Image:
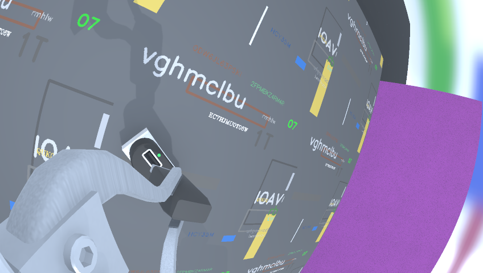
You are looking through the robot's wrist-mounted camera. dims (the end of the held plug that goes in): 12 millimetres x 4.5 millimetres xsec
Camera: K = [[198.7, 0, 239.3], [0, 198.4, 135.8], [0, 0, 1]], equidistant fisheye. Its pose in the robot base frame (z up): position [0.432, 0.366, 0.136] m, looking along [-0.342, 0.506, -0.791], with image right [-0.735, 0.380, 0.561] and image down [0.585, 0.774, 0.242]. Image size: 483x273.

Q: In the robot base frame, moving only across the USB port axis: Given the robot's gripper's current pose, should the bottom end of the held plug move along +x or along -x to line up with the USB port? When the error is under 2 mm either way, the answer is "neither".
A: neither
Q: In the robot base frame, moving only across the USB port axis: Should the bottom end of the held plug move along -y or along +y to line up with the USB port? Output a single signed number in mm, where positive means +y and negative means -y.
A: -4.0
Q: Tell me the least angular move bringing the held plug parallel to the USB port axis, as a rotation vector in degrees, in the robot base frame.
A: [0, 3, 0]
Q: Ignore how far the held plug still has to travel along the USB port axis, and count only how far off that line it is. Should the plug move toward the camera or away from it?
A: toward
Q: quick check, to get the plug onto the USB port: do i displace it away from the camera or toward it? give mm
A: toward the camera, 3.8 mm
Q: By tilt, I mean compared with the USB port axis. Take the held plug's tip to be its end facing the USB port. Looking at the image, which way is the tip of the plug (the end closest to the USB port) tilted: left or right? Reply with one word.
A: left
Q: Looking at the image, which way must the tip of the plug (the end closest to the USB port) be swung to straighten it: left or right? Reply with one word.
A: right
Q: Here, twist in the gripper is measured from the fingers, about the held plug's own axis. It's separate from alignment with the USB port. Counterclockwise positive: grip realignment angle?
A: +29°
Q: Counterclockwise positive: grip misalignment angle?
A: -29°
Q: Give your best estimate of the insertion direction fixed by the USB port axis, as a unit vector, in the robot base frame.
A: [0.00, 0.00, -1.00]
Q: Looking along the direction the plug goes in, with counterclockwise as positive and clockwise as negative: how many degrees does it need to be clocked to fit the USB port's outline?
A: -31°
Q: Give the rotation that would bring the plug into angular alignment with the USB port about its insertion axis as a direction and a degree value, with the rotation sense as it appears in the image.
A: clockwise 31 deg
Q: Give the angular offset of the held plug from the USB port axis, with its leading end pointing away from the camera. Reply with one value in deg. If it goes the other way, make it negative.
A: 1
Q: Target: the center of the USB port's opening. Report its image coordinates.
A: (152, 160)
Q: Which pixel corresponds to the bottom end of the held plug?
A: (160, 170)
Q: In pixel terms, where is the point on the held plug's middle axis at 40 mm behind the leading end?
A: (187, 206)
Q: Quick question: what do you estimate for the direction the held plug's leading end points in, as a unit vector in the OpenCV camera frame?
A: [-0.60, -0.21, 0.77]
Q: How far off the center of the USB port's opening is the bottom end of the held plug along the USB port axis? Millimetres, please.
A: 9.6 mm
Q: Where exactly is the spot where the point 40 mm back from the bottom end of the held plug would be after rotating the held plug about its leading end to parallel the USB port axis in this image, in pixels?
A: (183, 209)
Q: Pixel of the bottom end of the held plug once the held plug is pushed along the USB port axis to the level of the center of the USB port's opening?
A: (157, 164)
